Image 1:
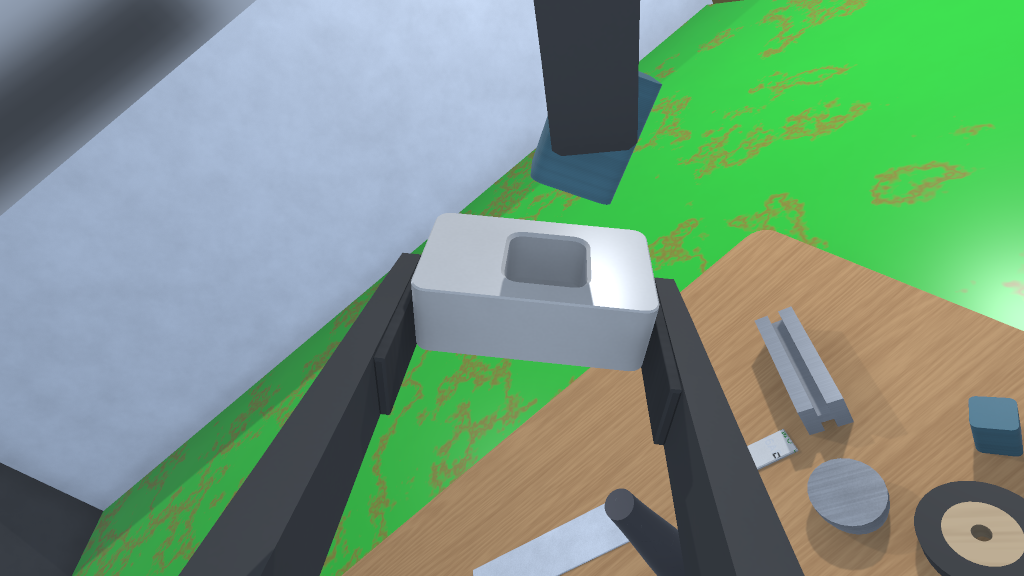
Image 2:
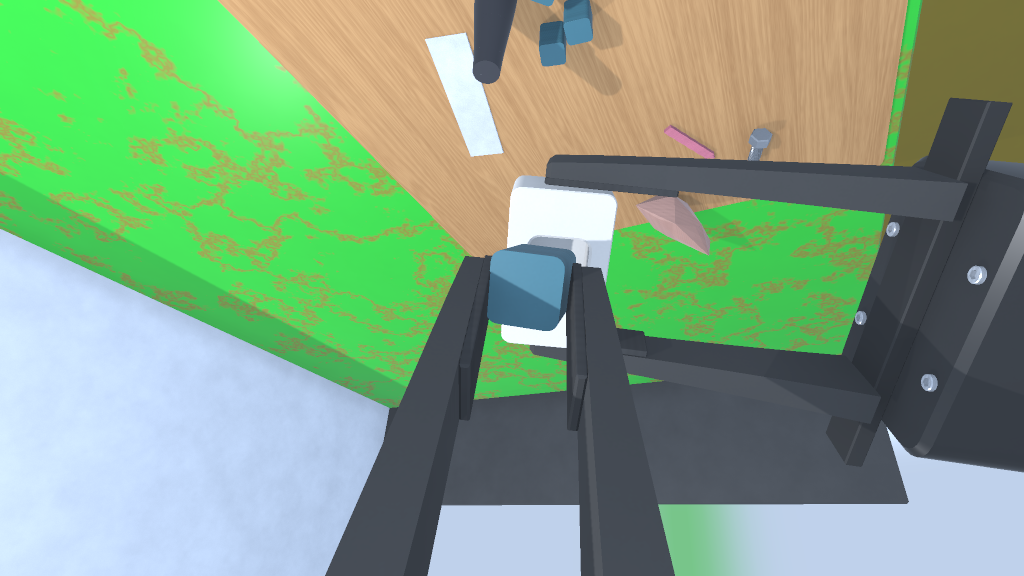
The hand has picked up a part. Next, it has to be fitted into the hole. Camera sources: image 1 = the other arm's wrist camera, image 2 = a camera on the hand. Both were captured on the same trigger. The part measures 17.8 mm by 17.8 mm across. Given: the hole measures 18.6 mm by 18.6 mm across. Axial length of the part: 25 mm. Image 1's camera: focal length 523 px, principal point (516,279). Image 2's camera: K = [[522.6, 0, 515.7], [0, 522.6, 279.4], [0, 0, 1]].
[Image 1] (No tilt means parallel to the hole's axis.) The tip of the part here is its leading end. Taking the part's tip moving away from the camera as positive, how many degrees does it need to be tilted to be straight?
10.9°
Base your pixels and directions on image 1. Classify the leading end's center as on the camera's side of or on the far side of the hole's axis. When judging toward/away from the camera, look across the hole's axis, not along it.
Far side
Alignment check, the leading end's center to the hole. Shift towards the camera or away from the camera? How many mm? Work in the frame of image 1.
4.9 mm towards
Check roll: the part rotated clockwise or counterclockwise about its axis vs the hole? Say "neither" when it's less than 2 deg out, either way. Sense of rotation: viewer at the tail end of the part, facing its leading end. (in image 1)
neither
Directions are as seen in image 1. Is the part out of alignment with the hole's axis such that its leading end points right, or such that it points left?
Left
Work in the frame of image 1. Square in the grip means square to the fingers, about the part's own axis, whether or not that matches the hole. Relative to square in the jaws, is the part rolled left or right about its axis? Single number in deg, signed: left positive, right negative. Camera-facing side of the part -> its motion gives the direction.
1.3
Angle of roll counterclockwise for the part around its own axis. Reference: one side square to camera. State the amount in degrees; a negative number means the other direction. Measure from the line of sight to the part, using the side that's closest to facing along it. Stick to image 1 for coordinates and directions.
7.9
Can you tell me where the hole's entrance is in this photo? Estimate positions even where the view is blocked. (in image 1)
(547,257)
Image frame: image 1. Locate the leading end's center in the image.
(569,181)
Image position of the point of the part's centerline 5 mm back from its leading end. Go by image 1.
(578,159)
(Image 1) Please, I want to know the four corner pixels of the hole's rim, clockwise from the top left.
(511,232), (586,239), (588,286), (502,278)
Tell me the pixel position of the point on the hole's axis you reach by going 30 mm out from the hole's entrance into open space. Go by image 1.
(561,133)
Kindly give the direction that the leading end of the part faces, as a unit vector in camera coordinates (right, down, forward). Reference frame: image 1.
[-0.31, 0.83, 0.46]
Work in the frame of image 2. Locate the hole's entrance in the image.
(557,267)
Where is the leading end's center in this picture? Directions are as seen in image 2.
(542,277)
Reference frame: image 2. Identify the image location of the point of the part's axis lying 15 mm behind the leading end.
(532,285)
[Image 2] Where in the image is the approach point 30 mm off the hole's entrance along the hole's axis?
(558,308)
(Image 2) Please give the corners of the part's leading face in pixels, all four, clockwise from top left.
(514,242), (577,250), (569,313), (508,304)
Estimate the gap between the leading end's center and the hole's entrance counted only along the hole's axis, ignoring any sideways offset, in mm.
17.6
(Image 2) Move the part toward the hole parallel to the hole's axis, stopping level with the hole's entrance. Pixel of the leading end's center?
(543,256)
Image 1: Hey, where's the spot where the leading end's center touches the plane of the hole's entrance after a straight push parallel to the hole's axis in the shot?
(561,247)
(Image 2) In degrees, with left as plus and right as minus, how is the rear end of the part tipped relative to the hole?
+8.7°
